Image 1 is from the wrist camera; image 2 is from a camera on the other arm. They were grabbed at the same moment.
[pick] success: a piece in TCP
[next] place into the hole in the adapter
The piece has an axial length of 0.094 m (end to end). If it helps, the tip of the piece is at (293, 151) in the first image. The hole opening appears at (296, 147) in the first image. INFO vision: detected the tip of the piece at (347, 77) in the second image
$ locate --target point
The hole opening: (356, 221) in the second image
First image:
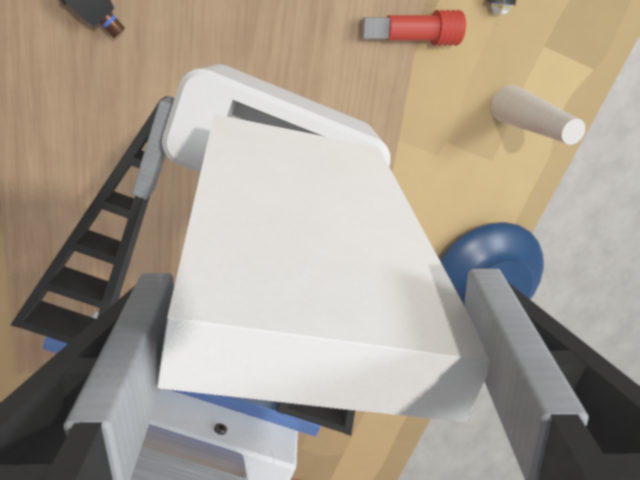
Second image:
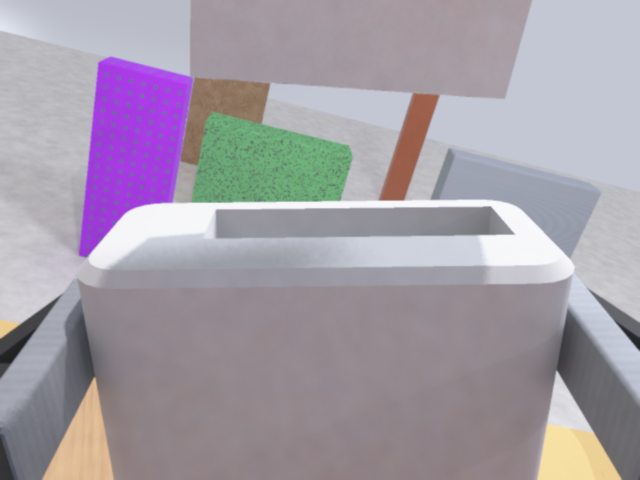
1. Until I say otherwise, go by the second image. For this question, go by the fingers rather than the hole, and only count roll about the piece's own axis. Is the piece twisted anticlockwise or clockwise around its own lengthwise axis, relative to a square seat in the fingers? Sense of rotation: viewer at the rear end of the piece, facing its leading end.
Clockwise
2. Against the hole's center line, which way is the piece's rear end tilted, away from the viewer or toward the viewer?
Toward
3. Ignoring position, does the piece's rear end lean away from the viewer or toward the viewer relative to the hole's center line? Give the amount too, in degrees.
7 degrees toward
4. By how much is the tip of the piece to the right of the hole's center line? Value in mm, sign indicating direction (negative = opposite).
-1.8
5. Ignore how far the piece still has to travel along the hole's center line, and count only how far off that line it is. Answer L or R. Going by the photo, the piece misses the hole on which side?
L
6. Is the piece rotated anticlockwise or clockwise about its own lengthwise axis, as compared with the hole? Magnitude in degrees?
9 degrees anticlockwise
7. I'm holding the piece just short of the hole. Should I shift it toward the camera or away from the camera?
I should shift it toward the camera.
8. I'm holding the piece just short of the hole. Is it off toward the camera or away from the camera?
It's off away from the camera.
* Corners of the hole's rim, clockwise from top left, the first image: (232, 99), (373, 156), (357, 193), (218, 139)
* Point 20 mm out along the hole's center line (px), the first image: (296, 159)
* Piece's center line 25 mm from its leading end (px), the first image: (299, 186)
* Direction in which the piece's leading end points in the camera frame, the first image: [-0.09, -0.47, 0.88]
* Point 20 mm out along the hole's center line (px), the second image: (358, 96)
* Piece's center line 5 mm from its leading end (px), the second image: (352, 44)
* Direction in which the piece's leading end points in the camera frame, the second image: [-0.12, 0.86, 0.49]
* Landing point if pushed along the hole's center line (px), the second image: (345, 216)
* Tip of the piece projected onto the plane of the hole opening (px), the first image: (294, 139)
